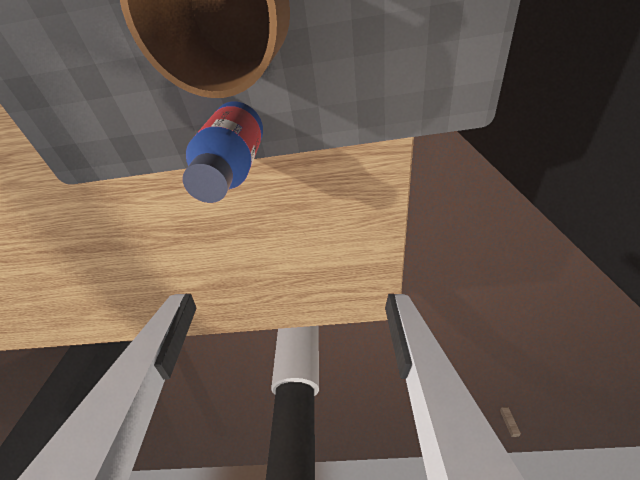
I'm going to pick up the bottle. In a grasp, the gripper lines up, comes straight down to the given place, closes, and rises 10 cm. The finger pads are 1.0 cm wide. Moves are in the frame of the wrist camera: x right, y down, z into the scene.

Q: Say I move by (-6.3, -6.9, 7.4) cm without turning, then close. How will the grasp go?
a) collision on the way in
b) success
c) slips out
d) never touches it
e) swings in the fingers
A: b
